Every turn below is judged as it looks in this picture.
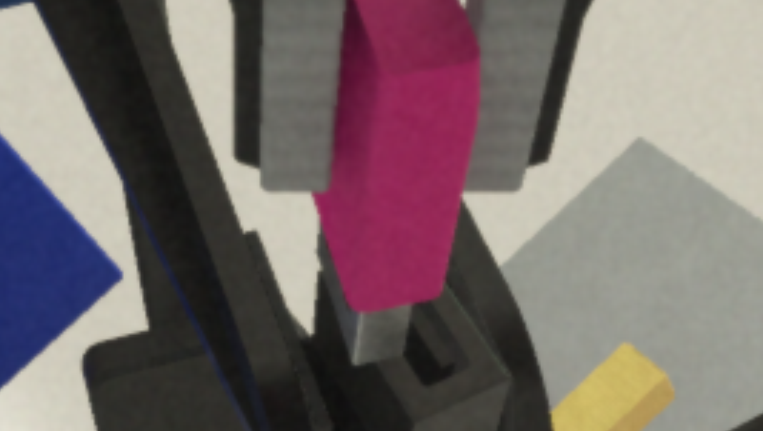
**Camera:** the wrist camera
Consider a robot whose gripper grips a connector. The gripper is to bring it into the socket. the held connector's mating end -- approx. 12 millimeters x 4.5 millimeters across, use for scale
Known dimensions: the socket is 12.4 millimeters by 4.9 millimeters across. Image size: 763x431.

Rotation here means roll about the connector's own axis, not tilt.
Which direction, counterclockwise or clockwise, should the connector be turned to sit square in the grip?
Clockwise
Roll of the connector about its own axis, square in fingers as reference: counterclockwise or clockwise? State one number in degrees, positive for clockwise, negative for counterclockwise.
-14
